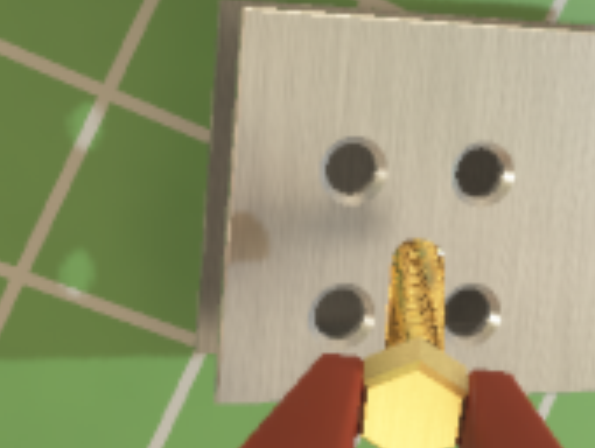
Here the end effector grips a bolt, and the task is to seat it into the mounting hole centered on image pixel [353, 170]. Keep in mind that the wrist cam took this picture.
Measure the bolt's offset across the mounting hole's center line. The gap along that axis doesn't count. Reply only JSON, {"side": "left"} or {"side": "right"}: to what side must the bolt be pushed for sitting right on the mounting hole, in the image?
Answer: {"side": "left"}

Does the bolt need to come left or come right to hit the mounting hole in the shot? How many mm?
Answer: Left, 6.3 mm

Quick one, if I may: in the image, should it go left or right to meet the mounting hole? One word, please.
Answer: left

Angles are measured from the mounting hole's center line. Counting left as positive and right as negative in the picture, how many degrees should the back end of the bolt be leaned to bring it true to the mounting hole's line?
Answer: -17.9°

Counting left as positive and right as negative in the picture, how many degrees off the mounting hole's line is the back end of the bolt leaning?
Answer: 17.9°

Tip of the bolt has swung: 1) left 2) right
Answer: 2

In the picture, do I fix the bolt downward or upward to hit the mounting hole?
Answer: Fix it upward in the picture.

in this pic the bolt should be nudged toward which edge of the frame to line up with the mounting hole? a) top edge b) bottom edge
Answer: a

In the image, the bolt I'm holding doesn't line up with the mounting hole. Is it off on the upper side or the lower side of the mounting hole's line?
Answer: lower

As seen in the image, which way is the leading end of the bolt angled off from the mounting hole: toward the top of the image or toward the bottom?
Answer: top

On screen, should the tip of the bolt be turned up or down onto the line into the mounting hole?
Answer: down
